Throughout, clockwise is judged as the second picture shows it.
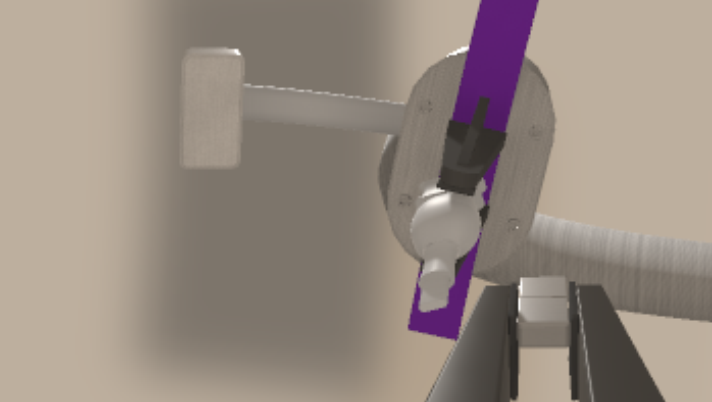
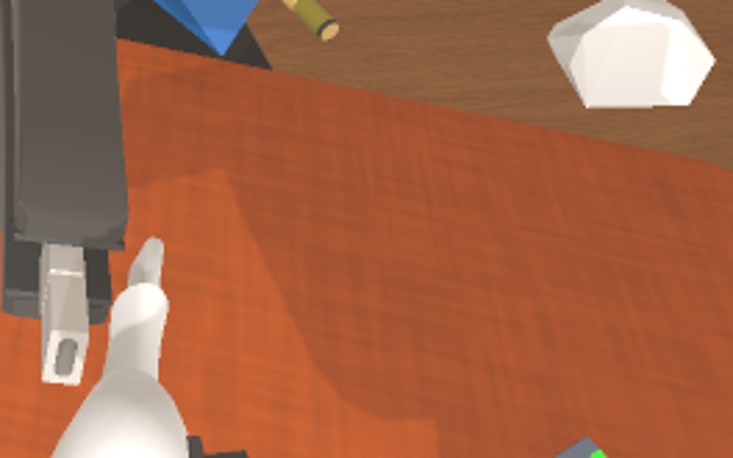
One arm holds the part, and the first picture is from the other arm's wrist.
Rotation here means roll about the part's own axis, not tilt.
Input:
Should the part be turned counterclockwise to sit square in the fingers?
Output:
yes
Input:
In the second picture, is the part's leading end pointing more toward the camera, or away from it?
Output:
away
